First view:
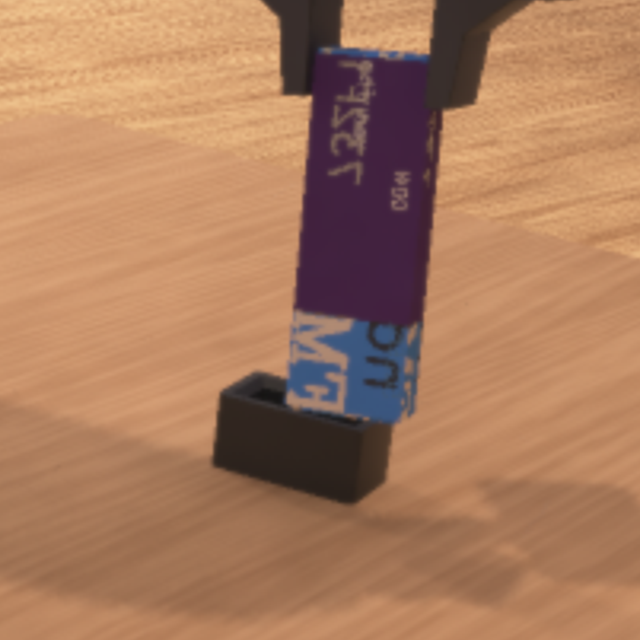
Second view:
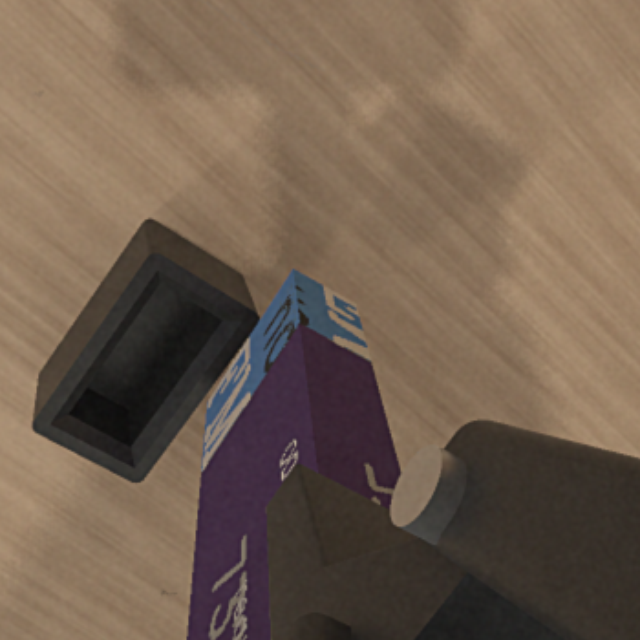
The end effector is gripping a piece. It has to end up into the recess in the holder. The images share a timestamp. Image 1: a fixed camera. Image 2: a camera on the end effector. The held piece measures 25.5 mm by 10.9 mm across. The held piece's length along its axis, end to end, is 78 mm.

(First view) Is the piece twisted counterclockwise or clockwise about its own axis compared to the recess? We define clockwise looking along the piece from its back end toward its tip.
counterclockwise
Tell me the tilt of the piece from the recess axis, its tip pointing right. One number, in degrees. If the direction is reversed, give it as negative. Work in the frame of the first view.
2
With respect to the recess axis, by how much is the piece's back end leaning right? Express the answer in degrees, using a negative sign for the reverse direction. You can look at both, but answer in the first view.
-2
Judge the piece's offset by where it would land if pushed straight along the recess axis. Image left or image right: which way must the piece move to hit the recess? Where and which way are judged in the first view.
Image left
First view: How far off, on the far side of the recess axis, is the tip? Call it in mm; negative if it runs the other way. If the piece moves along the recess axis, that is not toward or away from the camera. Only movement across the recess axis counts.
-18.6
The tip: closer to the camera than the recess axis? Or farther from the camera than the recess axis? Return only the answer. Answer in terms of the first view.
closer
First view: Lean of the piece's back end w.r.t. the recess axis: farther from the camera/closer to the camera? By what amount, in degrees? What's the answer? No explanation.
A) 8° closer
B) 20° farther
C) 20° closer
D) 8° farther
D
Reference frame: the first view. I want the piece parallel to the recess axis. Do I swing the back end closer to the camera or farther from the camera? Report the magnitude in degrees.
8° closer
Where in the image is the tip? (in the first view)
(349, 412)
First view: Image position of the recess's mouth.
(307, 400)
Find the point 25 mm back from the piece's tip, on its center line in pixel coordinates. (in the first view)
(359, 299)
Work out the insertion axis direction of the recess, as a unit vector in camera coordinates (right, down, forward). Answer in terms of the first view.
[-0.06, 0.95, 0.31]
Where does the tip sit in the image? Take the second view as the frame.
(279, 351)
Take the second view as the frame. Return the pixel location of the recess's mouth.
(145, 373)
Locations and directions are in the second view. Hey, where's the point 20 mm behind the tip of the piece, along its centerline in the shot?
(284, 413)
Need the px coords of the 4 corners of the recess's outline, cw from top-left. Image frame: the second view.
(161, 287), (224, 325), (131, 453), (67, 420)
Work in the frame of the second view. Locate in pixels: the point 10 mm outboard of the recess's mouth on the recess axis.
(148, 402)
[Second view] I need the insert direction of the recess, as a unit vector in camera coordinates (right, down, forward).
[-0.16, -0.36, 0.92]
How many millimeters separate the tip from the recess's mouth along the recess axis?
4.9 mm
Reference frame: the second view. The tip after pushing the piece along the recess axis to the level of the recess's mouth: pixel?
(274, 338)
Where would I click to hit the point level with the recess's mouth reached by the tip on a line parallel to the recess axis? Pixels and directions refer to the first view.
(346, 434)
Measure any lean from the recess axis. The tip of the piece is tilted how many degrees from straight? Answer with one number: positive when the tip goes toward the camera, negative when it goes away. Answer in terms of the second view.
-2°
